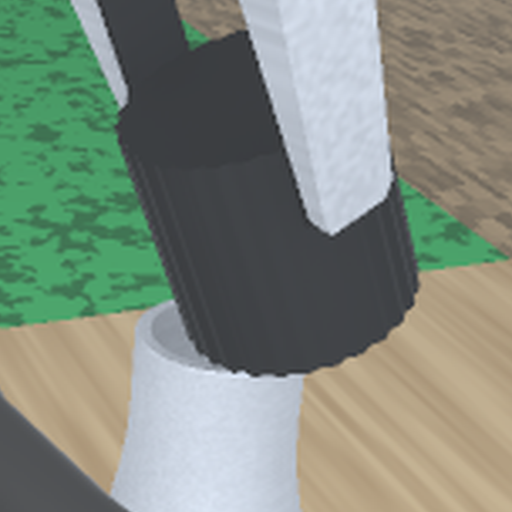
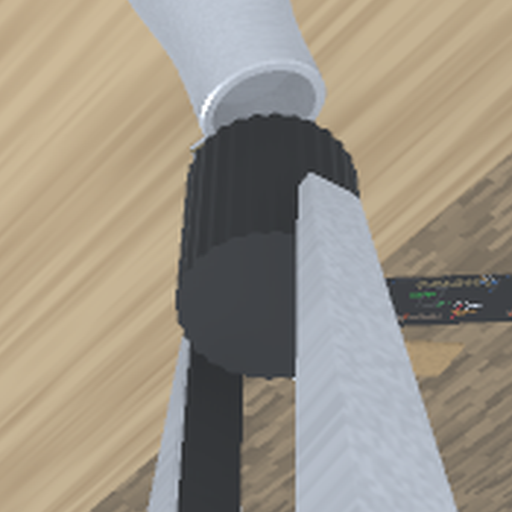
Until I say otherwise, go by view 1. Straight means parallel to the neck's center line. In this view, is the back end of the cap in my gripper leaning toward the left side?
Yes

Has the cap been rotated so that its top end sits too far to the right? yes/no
no

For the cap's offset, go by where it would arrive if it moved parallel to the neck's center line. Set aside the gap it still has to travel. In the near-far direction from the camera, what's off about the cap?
It's too near the camera.

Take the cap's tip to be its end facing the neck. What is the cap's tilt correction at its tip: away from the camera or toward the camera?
The tip needs 13° toward the camera.

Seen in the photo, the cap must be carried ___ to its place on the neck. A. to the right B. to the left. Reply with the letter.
B

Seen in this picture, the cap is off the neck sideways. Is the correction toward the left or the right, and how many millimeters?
Toward the left, 8 mm
